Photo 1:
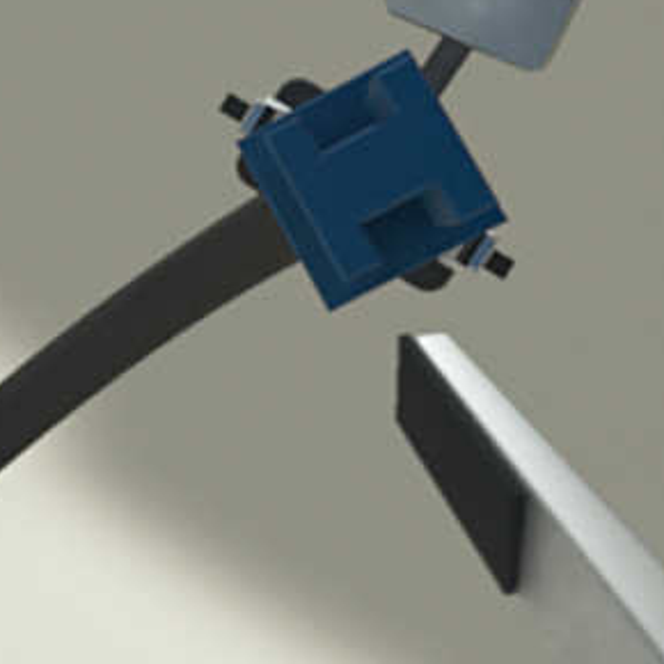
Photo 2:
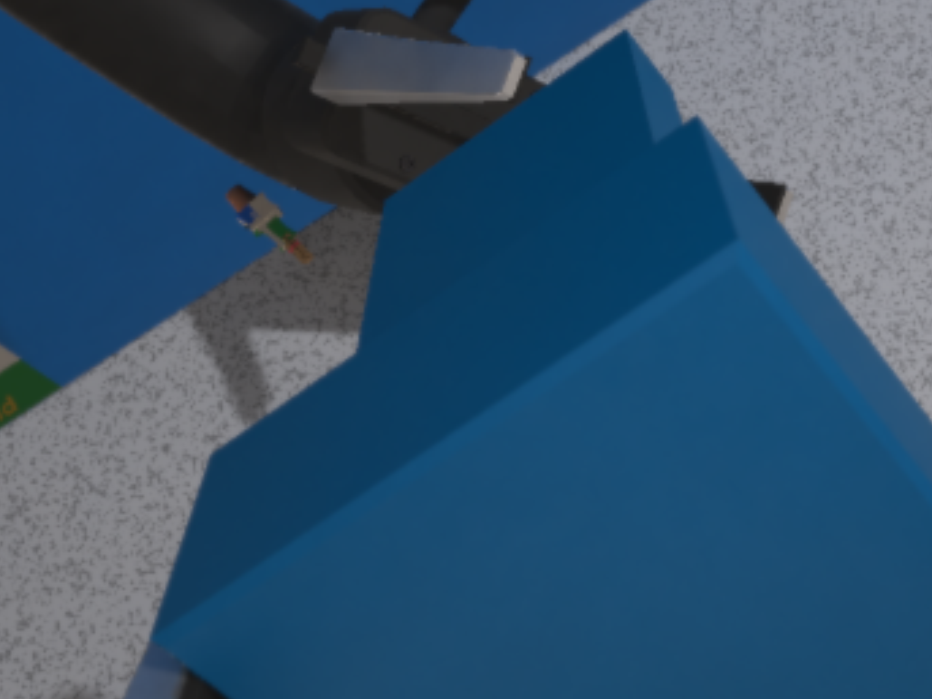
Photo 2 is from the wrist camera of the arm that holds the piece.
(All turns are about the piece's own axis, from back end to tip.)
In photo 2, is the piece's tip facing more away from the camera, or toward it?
away
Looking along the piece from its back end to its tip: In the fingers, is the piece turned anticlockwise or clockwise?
anticlockwise
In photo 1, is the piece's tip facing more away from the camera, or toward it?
toward
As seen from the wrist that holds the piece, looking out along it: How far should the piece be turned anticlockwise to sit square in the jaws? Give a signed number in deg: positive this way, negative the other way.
-30
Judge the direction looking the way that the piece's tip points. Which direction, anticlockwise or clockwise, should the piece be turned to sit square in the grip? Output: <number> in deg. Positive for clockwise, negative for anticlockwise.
+30
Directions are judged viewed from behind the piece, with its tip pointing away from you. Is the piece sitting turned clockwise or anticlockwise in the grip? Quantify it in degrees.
30 deg anticlockwise
